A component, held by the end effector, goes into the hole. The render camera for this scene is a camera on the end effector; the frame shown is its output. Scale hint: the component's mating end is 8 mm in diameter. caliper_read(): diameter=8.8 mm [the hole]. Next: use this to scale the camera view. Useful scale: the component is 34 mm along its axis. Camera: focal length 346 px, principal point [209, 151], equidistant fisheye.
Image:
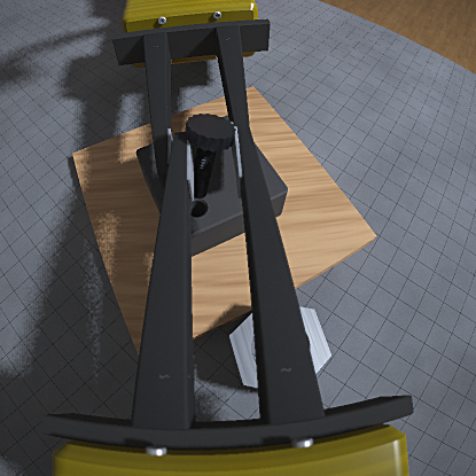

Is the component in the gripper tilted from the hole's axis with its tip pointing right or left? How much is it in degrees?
left, 14.8°

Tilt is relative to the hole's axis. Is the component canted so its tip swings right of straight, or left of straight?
Left

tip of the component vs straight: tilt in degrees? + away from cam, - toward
-16.1°

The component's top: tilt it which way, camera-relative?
Toward the camera.

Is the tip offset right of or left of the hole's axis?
right

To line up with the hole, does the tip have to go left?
yes

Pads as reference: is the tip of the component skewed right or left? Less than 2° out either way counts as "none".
left

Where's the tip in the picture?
[197, 193]

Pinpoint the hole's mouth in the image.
[196, 207]

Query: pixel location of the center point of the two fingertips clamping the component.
[212, 139]

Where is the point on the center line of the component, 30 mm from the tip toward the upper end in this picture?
[209, 134]

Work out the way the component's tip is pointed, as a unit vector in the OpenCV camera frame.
[-0.18, 0.83, 0.54]

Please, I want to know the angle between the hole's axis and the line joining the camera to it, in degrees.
30.1°

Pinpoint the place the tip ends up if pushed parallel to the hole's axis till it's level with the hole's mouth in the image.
[199, 207]
